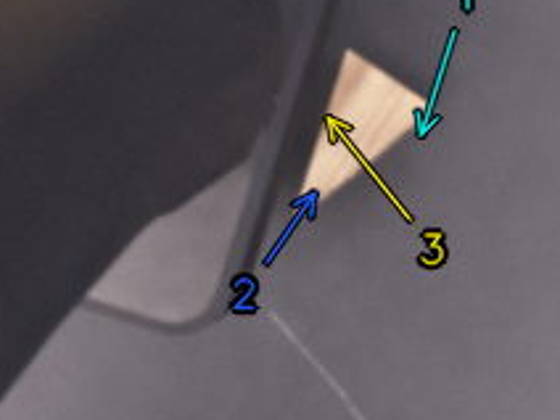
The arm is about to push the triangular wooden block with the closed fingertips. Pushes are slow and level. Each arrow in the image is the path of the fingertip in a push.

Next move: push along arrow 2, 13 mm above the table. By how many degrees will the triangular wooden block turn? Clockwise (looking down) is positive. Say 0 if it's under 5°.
0
